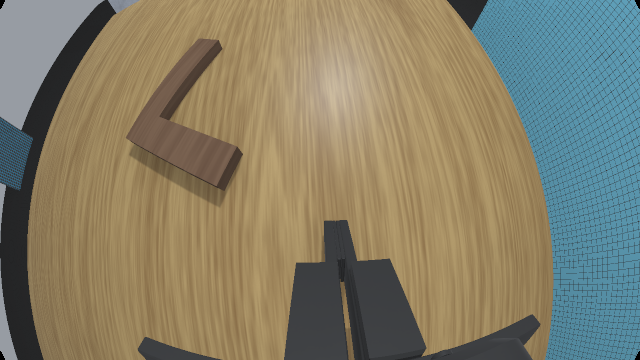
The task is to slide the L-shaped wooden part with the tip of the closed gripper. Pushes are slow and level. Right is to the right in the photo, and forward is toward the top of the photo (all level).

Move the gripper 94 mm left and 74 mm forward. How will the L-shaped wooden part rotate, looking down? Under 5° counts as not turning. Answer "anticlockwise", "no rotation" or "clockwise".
no rotation

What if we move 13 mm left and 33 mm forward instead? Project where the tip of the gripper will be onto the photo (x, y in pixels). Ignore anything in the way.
(312, 173)

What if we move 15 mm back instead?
(335, 258)

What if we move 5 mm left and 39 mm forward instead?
(326, 163)
